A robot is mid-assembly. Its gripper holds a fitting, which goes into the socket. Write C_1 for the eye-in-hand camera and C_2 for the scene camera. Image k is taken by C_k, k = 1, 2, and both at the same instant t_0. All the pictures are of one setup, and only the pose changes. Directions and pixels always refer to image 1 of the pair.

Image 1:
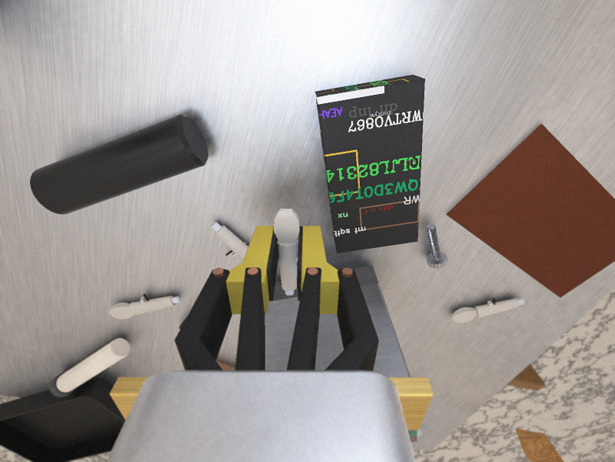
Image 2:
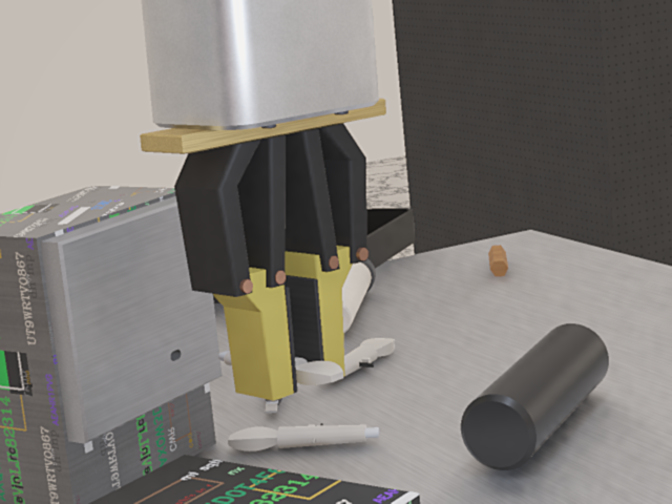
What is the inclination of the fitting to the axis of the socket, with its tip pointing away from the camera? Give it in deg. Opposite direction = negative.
3
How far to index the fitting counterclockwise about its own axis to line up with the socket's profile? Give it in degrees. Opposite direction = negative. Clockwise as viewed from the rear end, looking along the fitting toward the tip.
2
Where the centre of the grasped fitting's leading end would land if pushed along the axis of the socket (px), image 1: x=295, y=314

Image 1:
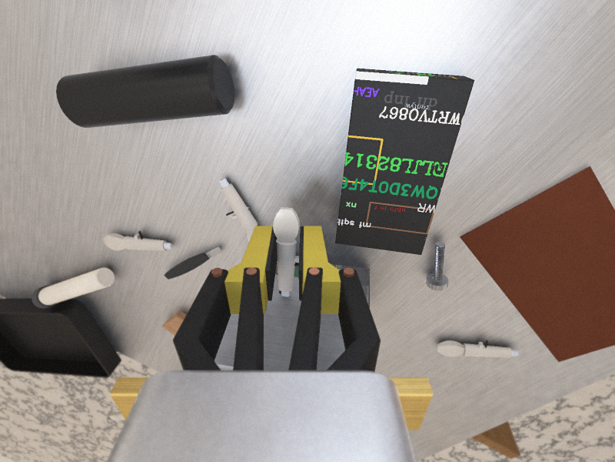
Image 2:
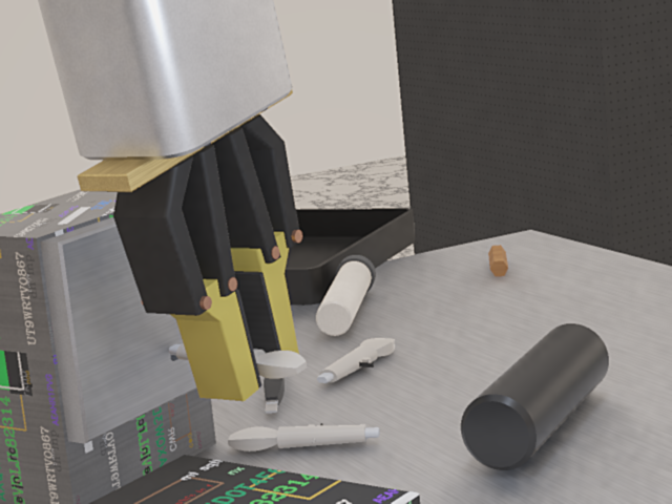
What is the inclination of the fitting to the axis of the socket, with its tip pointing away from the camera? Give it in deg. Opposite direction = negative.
-1
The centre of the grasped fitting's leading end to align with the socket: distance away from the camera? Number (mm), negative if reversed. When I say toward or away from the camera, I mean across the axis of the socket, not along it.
3
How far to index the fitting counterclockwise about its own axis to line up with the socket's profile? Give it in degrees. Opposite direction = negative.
-5
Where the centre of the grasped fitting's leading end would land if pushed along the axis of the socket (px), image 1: x=285, y=296

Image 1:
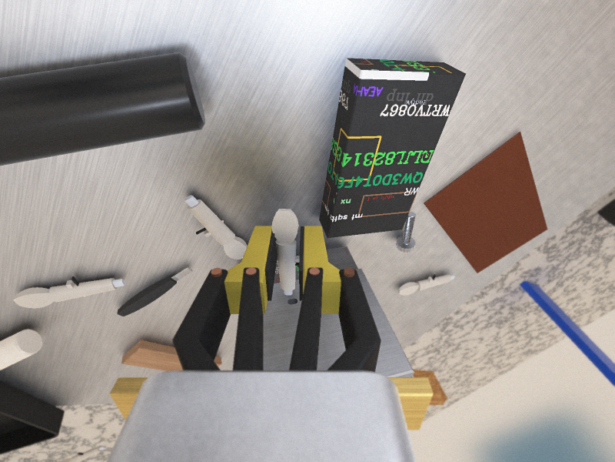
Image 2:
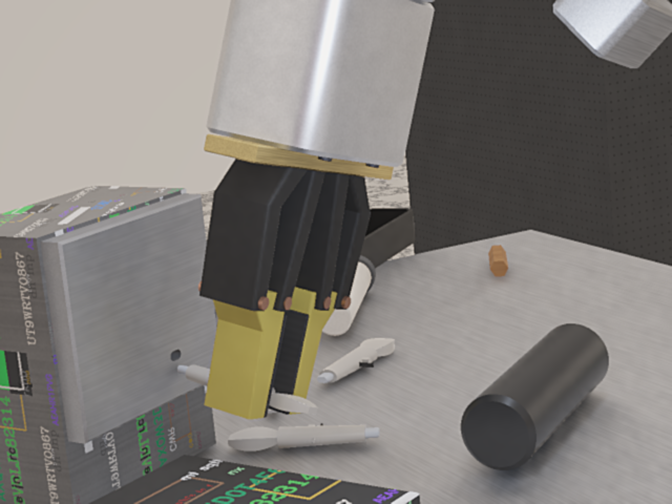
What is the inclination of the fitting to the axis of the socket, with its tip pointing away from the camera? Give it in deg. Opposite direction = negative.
-10
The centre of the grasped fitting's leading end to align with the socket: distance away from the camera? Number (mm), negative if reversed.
-5
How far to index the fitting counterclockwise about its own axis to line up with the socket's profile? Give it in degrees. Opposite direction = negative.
22
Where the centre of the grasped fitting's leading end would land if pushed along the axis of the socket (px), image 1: x=288, y=294

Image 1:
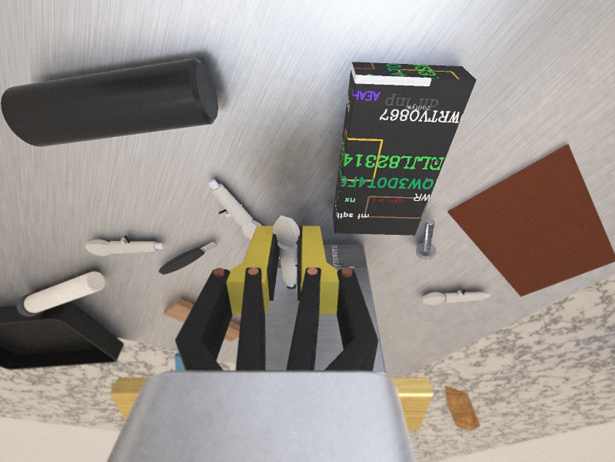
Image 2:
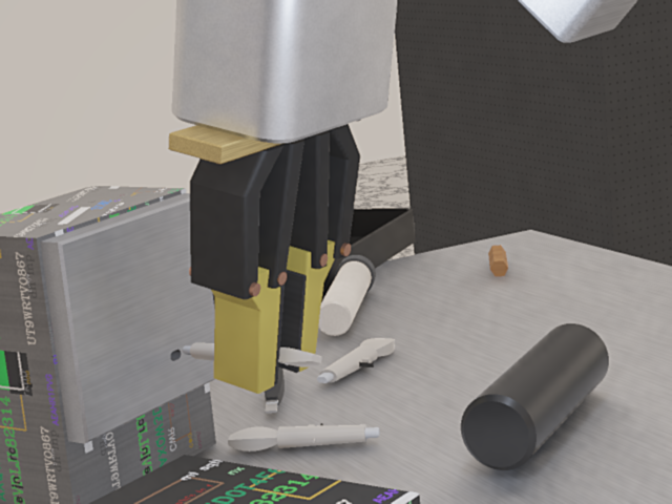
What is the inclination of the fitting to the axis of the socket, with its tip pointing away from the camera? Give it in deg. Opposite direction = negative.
2
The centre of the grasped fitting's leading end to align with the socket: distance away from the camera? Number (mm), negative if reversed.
2
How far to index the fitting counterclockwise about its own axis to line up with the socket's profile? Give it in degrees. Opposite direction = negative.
25
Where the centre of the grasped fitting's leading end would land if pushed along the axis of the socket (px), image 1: x=290, y=289
